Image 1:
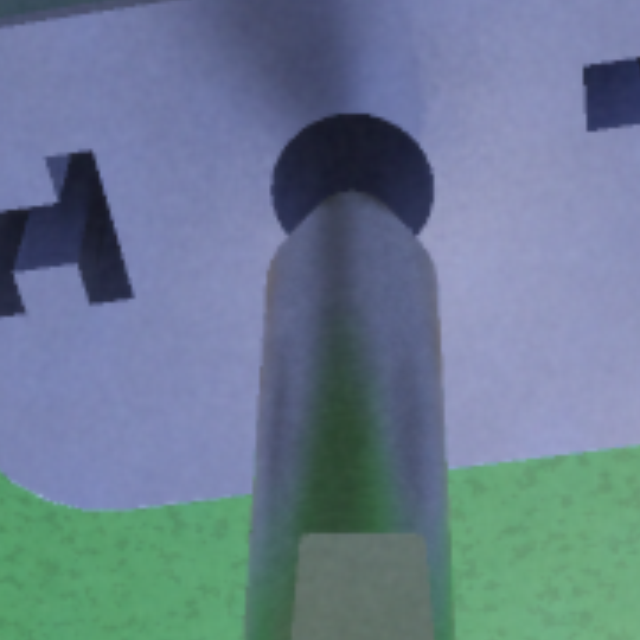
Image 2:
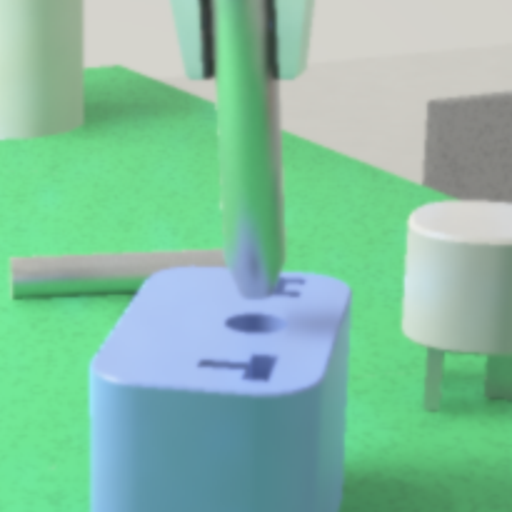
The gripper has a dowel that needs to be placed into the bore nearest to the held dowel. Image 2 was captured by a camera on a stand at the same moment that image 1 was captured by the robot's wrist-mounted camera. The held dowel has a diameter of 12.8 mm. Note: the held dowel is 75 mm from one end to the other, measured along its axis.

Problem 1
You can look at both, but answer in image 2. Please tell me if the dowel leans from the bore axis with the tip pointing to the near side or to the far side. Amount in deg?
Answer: near side, 1.4°

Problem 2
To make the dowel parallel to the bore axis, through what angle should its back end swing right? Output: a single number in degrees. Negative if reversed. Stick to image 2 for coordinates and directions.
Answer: 4.0
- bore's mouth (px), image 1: (352, 192)
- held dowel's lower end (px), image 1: (352, 230)
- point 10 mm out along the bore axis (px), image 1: (352, 256)
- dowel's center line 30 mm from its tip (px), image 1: (350, 490)
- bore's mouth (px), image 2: (255, 323)
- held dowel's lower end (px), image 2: (256, 295)
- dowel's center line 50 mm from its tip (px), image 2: (246, 54)
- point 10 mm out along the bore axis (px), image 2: (256, 277)
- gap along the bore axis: 6.3 mm
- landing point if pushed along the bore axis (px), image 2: (256, 323)
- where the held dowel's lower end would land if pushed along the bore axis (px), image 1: (352, 191)
